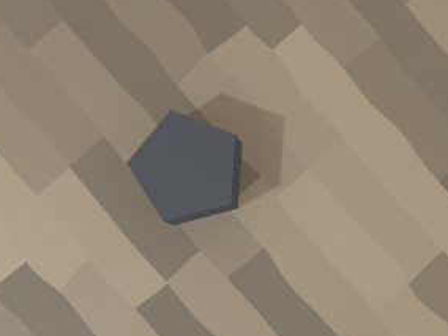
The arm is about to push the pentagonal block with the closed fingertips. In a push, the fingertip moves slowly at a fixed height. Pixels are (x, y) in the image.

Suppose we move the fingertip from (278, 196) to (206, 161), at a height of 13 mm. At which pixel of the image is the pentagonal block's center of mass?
(190, 169)

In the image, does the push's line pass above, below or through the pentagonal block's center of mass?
Above it

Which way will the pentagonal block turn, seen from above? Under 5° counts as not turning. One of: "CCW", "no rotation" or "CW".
CCW
